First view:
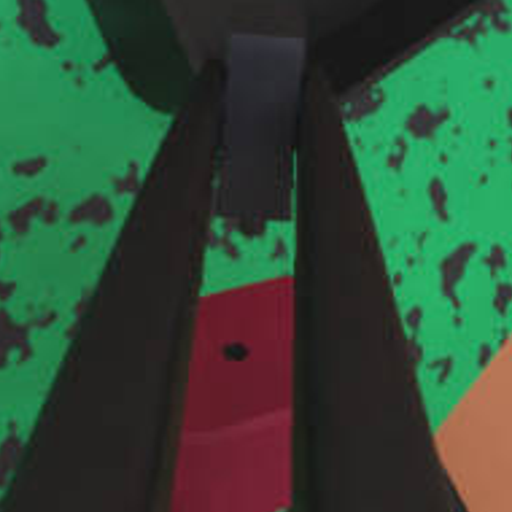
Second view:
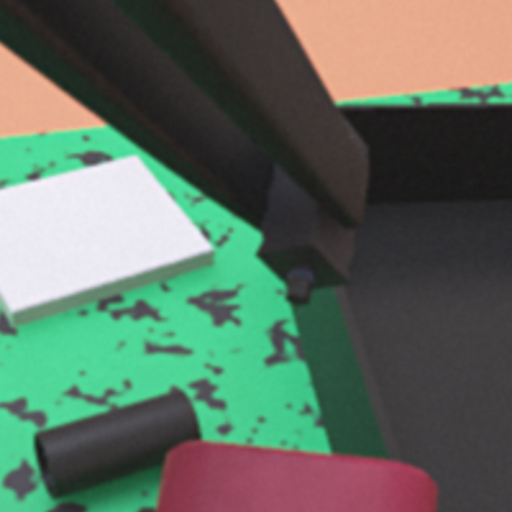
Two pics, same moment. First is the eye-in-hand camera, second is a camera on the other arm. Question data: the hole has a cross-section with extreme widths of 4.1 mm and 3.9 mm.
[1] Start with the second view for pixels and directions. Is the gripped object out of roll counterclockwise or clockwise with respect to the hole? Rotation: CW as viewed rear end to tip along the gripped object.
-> Clockwise
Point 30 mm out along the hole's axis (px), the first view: [249, 166]
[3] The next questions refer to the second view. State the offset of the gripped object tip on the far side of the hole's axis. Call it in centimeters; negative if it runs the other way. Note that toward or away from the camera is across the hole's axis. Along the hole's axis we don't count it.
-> -0.6
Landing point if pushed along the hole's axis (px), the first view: [239, 384]
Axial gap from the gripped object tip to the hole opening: 2.4 cm
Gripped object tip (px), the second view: [297, 300]
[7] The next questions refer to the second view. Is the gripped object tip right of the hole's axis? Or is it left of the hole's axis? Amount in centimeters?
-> Left, 0.3 cm
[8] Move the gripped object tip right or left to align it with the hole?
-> Right
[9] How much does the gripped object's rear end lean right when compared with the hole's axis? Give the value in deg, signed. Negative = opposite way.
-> 1
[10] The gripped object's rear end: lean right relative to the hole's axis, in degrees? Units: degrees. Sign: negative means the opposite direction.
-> 1
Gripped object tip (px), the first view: [251, 230]
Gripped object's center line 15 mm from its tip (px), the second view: [312, 213]
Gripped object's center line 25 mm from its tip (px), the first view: [264, 55]
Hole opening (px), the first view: [235, 351]
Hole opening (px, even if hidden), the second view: [289, 479]
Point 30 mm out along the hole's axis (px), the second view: [318, 287]
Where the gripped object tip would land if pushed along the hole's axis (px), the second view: [270, 462]
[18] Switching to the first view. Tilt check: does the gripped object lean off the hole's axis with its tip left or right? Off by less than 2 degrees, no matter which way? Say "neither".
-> neither
